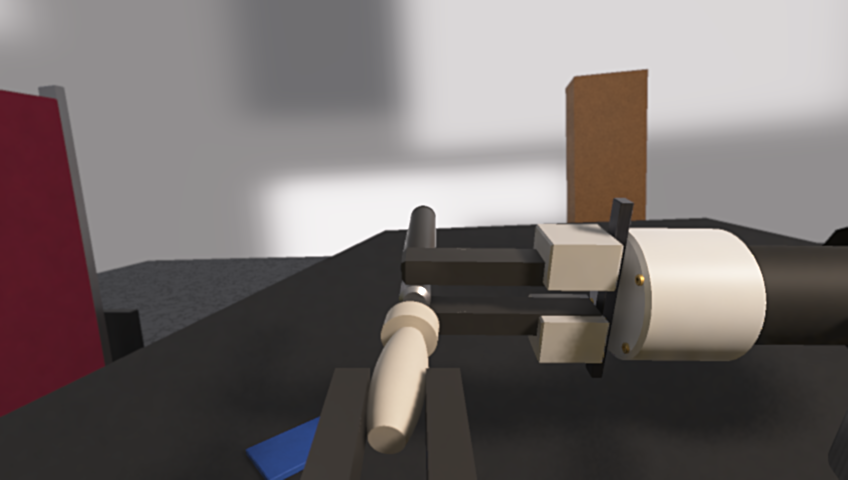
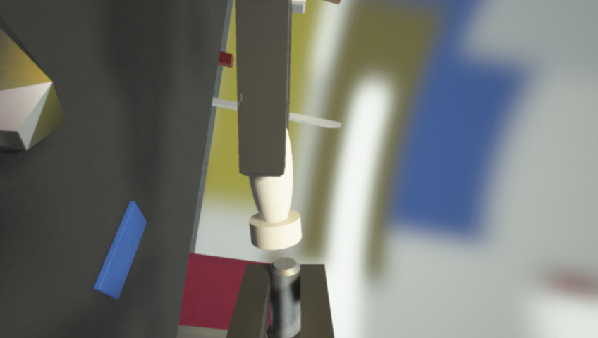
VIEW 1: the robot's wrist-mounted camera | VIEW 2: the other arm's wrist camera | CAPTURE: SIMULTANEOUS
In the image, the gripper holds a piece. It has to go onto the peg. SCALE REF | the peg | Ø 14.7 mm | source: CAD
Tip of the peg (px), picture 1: (414, 302)
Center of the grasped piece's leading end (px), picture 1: (412, 324)
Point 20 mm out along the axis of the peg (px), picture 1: (412, 325)
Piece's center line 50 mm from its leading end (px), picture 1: (393, 411)
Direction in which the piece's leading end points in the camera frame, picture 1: [0.10, -0.40, 0.91]
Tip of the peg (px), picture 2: (285, 263)
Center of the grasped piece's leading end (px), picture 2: (276, 238)
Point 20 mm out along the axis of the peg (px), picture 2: (284, 225)
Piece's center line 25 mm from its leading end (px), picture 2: (271, 187)
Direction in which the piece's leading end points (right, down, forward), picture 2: [0.07, 0.98, 0.19]
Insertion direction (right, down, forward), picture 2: [0.00, 0.96, 0.26]
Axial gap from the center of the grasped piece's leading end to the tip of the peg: 13 mm
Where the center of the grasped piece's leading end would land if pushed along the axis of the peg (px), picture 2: (276, 262)
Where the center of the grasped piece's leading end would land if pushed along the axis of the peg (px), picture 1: (413, 309)
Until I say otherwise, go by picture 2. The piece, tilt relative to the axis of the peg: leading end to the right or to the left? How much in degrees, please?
Right, 4°
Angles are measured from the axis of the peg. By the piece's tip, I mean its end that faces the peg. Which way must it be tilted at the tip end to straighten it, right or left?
left
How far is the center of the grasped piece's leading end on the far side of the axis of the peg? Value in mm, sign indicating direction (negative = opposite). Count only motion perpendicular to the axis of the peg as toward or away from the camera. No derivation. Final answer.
1
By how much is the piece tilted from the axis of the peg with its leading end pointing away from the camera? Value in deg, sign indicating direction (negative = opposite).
-4
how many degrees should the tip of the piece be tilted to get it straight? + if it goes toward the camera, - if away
-4°
